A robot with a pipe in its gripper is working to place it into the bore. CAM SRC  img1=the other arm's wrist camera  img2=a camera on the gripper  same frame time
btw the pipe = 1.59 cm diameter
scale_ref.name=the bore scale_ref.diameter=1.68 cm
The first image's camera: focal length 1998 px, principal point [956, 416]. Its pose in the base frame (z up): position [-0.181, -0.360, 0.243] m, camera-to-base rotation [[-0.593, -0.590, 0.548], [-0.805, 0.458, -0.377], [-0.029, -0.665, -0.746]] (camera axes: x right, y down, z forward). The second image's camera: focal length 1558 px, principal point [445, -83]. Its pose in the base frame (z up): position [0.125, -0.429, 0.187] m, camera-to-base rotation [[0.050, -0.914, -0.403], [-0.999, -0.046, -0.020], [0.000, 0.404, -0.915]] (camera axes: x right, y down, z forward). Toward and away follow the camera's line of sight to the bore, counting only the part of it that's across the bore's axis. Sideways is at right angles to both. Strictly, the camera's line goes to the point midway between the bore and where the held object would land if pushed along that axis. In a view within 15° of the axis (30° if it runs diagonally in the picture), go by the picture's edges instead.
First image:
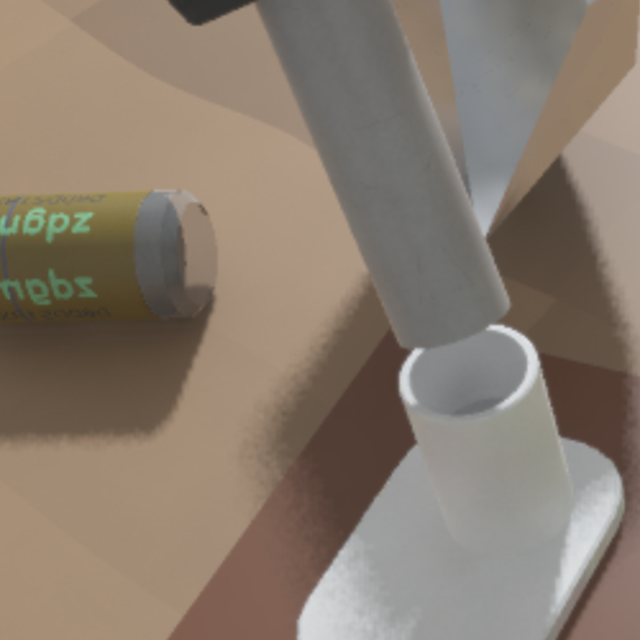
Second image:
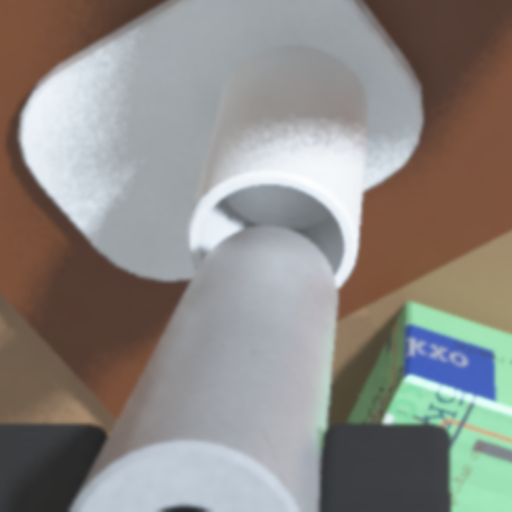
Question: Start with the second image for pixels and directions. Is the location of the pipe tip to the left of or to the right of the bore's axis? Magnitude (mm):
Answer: 0.2 mm right
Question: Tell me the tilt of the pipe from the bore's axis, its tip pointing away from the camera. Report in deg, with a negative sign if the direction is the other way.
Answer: 24.7
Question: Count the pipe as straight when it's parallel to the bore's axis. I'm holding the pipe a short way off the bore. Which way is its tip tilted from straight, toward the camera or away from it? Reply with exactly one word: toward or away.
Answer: away
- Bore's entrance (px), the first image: [468, 371]
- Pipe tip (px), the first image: [454, 322]
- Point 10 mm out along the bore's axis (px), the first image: [452, 321]
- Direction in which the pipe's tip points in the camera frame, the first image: [0.25, 0.86, 0.44]
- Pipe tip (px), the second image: [264, 298]
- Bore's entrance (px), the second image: [271, 245]
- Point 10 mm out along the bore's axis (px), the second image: [262, 299]
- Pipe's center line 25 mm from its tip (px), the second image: [246, 360]
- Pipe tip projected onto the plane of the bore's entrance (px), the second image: [273, 245]
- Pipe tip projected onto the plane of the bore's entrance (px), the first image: [469, 370]
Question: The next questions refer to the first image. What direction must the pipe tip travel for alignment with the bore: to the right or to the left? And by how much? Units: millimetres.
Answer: 0.2 mm left
